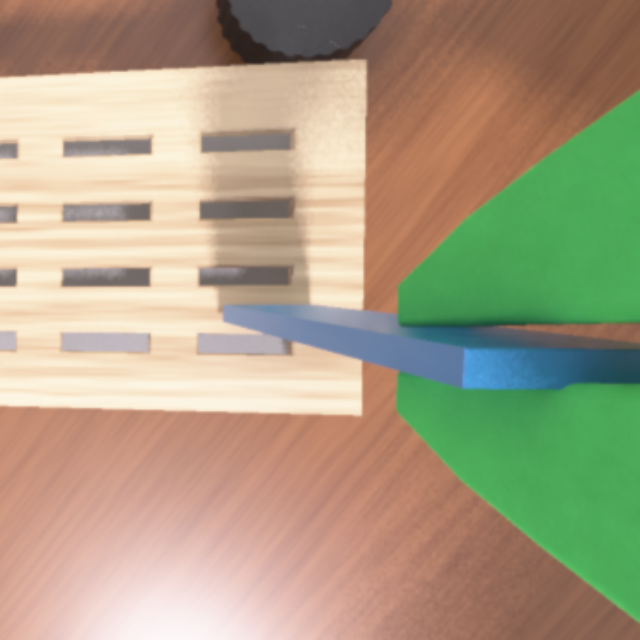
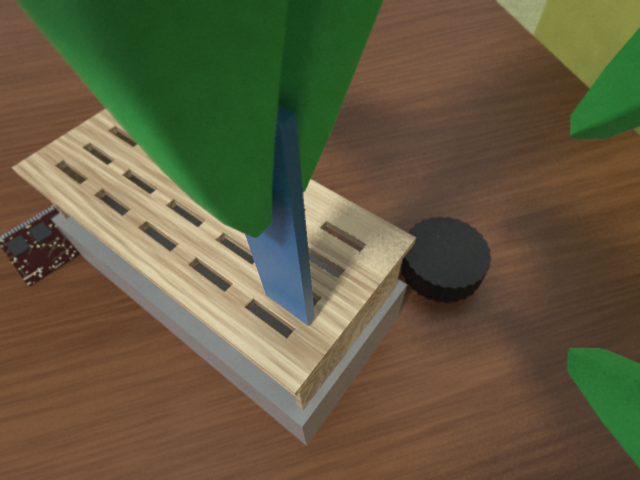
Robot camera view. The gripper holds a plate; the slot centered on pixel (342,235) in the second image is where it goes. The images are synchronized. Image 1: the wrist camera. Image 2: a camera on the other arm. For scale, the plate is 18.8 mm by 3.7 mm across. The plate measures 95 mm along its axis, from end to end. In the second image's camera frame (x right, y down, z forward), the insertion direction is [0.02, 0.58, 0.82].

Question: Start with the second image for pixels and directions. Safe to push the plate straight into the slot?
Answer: Not yet. Tilt the plate's top 6.3° away from the camera, pivoting on its tip. Move the plate 20.8 mm right and 31.5 mm away from the camera. Then guide it straight in.
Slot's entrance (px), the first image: (247, 140)
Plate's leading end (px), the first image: (268, 313)
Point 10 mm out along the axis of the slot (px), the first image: (257, 128)
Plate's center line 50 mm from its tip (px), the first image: (367, 331)
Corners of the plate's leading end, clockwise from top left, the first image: (223, 304), (315, 304), (314, 322), (222, 321)
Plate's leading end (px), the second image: (290, 306)
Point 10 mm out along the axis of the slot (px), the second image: (343, 220)
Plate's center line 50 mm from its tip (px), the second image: (273, 235)
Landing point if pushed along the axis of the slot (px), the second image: (290, 310)
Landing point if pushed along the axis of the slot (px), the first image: (265, 313)
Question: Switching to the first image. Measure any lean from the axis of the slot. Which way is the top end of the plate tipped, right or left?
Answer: It's tipped right.
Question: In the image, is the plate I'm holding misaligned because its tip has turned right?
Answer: No
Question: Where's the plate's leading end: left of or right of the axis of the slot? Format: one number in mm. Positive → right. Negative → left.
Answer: 3.8
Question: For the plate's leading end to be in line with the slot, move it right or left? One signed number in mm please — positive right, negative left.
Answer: -3.8
